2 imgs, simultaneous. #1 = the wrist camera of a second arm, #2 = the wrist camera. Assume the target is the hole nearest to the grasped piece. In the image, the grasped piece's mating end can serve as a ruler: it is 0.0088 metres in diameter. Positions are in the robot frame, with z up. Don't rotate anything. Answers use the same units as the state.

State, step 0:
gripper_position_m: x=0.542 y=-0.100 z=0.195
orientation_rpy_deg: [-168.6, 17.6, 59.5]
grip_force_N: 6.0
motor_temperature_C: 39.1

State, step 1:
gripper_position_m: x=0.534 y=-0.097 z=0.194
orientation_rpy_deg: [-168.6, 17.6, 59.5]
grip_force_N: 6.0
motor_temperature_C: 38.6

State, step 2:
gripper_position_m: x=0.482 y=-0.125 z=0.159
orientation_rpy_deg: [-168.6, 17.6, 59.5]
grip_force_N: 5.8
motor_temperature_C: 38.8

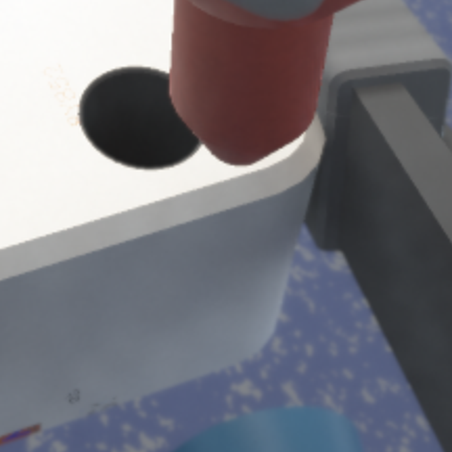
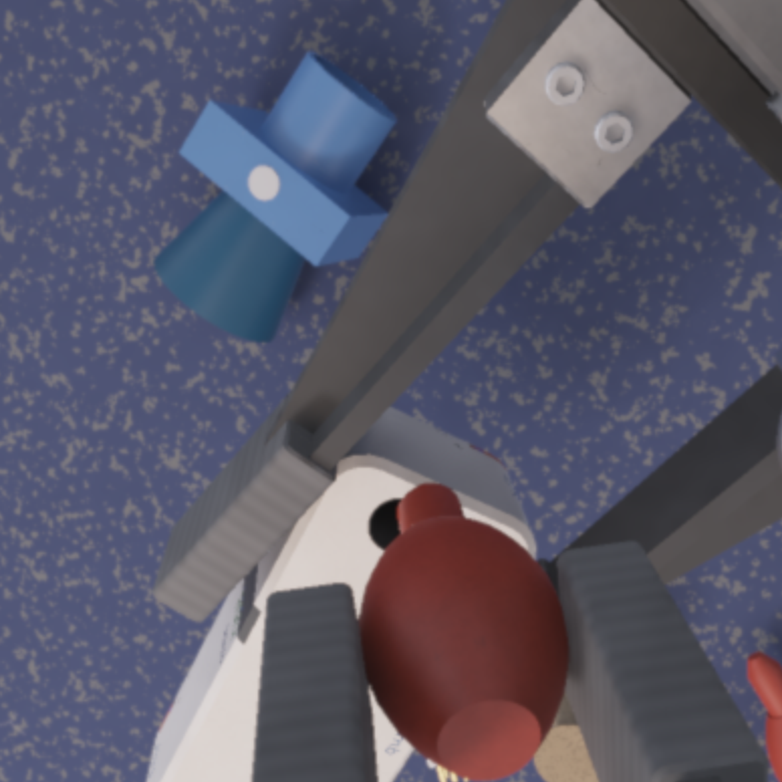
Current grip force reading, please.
5.8 N
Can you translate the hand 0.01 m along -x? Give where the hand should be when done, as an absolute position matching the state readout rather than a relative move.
x=0.472 y=-0.125 z=0.159
